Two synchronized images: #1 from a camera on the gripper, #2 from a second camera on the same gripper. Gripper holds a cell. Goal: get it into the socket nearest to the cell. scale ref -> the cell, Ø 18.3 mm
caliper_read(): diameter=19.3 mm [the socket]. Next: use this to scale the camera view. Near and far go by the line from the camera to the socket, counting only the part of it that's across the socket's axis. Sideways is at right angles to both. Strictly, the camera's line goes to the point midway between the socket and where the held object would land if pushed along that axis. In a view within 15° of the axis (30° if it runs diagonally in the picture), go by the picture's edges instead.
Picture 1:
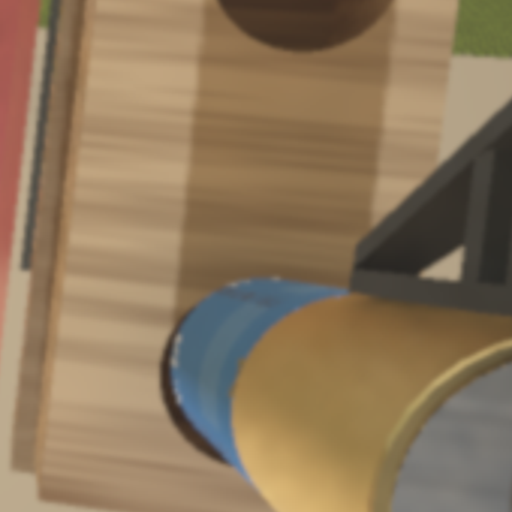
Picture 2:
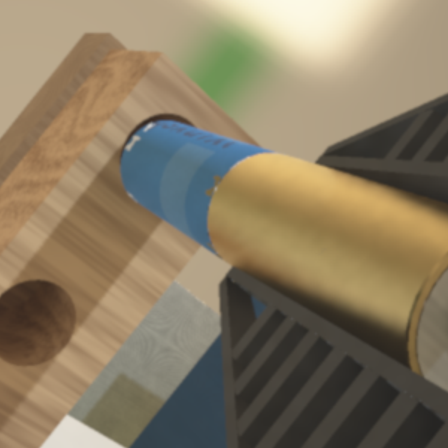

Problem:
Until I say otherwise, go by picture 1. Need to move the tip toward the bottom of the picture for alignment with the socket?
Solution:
yes

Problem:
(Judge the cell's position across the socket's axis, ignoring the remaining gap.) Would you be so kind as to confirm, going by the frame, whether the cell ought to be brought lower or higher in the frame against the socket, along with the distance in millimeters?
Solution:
Lower, 1 mm

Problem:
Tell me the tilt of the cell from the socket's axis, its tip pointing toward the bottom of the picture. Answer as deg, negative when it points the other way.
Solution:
0

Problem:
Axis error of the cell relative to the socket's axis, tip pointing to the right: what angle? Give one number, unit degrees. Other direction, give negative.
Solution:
0

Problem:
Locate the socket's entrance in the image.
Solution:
(254, 377)

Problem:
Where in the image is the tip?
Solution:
(263, 367)

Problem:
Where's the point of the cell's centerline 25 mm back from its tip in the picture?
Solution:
(332, 403)

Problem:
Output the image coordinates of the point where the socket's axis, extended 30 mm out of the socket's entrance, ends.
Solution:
(337, 426)

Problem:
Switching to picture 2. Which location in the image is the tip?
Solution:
(161, 164)

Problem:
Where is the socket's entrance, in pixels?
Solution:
(163, 159)

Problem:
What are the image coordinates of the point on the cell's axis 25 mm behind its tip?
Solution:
(233, 199)

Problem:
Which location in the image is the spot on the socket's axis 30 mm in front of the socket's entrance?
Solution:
(254, 200)

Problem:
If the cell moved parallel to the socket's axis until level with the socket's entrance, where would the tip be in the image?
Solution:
(158, 163)

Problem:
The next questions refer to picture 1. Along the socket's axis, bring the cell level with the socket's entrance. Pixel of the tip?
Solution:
(260, 365)
